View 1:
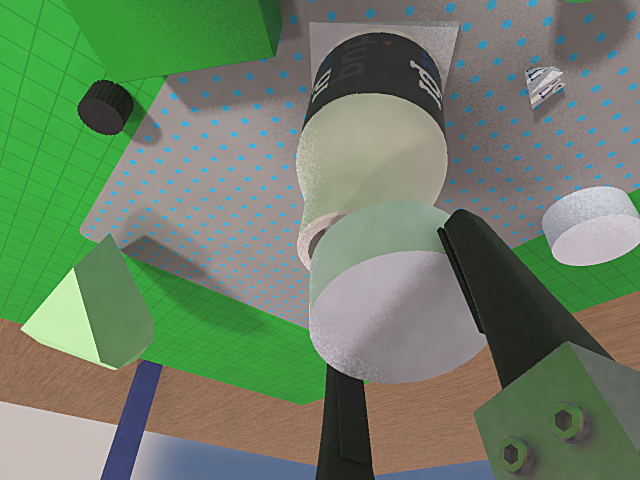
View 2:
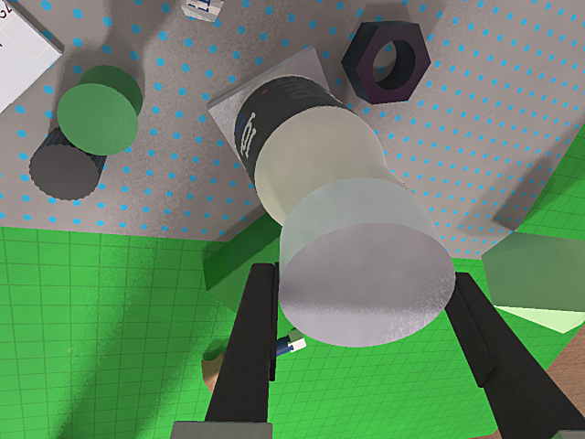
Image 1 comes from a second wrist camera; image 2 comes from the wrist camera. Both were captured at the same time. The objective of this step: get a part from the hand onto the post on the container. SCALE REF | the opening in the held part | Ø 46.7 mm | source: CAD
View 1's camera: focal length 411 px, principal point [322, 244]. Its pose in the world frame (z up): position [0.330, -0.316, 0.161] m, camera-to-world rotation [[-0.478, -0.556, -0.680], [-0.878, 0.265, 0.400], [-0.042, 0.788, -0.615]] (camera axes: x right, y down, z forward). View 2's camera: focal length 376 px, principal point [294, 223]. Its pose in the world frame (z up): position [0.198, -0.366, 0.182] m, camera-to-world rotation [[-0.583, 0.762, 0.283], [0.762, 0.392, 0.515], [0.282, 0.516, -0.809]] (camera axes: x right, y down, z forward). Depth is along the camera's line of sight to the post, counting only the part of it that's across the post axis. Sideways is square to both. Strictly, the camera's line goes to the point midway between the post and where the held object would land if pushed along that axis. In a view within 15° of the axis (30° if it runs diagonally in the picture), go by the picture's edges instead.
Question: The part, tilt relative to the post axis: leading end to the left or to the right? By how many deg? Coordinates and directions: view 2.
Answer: right, 14 degrees
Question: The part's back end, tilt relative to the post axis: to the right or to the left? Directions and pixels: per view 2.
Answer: left
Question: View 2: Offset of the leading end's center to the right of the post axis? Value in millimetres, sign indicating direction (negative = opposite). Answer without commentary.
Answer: -5.3
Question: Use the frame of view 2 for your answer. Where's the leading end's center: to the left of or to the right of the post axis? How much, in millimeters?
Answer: left, 5.3 mm
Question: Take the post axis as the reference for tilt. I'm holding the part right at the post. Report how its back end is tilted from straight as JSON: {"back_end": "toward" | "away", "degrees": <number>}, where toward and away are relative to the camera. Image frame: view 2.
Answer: {"back_end": "toward", "degrees": 11}
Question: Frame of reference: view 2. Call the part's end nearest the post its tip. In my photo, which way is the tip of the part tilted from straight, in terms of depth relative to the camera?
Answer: Away from the camera
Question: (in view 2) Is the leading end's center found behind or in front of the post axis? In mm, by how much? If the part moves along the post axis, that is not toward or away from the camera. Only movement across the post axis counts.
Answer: in front, 10.3 mm
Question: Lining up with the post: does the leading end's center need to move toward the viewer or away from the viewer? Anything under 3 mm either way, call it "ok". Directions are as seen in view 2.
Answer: away
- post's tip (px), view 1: [361, 257]
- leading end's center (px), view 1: [390, 270]
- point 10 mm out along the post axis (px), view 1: [359, 281]
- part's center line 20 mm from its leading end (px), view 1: [401, 317]
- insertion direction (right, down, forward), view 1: [0.13, -0.78, 0.61]
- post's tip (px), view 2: [366, 233]
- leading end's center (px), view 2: [354, 242]
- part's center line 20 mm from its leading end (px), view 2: [363, 285]
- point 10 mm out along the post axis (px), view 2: [379, 250]
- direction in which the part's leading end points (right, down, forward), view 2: [-0.01, -0.59, 0.81]
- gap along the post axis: 9.3 mm
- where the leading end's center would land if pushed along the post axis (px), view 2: [343, 226]
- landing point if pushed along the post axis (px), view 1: [391, 247]
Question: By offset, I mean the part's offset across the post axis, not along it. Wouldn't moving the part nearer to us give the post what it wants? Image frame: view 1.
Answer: No
